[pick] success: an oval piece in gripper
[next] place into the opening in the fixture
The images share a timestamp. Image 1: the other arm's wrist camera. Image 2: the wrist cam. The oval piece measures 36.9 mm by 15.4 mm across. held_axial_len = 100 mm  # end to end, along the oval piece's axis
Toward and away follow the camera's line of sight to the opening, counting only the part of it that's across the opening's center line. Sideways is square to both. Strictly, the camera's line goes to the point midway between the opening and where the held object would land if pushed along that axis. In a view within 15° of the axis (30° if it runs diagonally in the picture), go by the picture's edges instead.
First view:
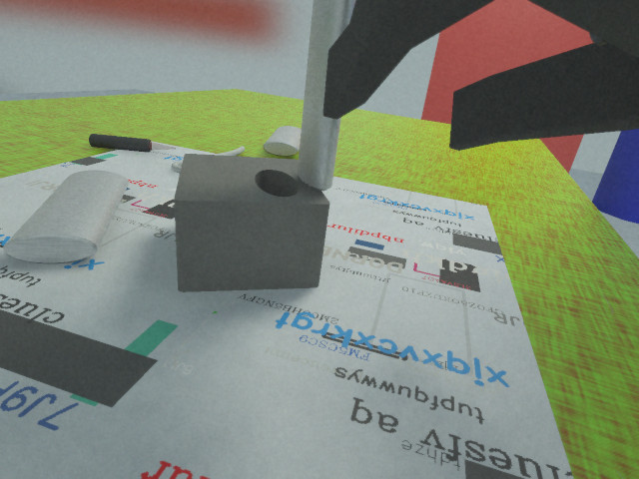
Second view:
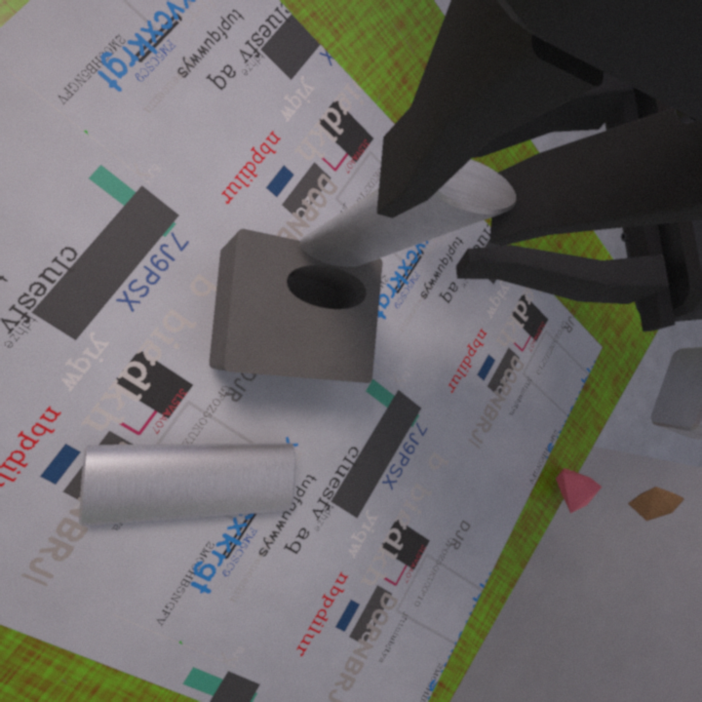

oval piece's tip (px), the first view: (313,179)
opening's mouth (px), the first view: (276,182)
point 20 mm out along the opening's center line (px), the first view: (279,140)
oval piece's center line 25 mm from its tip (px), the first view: (319,127)
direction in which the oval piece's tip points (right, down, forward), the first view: [-0.11, 0.90, 0.42]
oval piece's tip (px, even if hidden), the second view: (335,250)
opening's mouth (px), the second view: (328,287)
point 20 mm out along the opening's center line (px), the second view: (345,282)
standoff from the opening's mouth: 2 mm
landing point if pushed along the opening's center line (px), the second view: (333,251)
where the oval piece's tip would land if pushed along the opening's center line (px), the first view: (313,184)

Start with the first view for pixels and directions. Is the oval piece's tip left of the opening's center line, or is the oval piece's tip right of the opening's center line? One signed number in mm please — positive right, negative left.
+18

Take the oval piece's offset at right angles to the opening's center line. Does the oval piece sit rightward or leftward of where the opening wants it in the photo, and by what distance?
Rightward, 18 mm

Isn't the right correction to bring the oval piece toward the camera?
Yes

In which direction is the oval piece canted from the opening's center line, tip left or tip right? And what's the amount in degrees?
0°

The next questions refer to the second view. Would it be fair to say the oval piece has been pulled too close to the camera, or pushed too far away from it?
pushed

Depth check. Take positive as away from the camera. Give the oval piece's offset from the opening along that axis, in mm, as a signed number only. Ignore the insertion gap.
+10
